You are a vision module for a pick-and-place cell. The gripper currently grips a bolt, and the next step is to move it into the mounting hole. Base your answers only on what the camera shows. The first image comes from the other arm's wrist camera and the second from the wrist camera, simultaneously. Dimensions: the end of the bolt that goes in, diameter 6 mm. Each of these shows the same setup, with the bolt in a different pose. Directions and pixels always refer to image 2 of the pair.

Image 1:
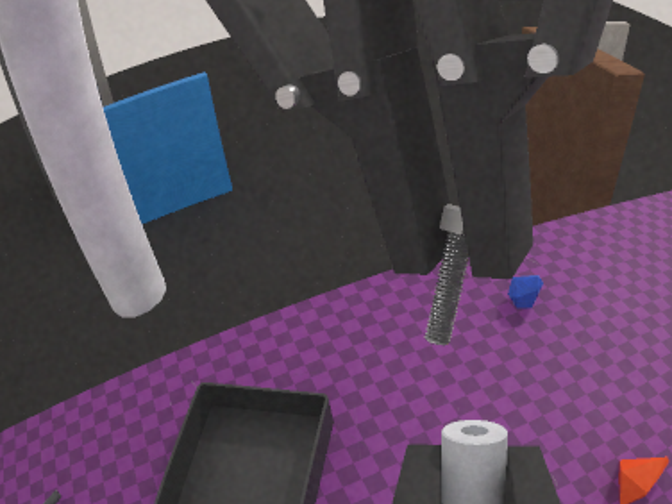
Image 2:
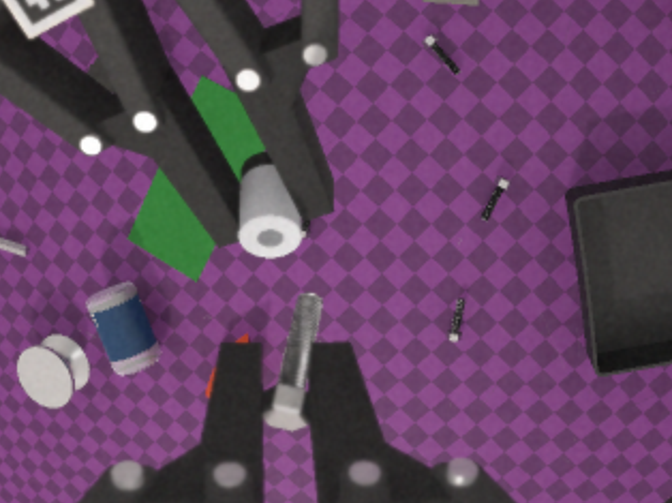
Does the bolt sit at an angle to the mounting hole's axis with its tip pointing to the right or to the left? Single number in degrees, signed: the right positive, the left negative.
12.7
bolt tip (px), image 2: (310, 300)
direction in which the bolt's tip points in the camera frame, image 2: [0.21, -0.80, 0.56]

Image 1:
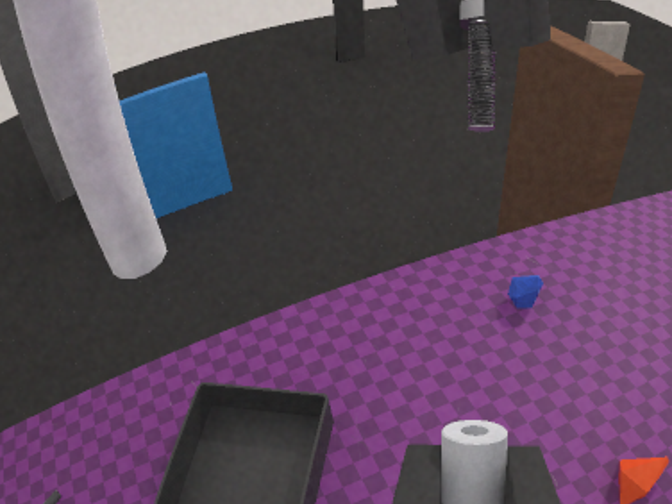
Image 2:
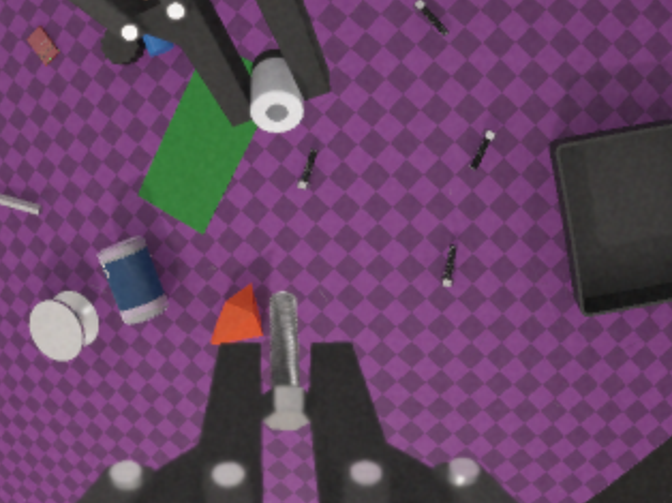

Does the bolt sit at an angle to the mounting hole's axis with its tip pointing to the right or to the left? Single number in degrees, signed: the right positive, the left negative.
0.0

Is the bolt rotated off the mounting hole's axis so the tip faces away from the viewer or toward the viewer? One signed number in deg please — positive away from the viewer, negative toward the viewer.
0.0
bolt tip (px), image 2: (283, 298)
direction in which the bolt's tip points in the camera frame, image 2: [-0.01, -0.81, 0.59]
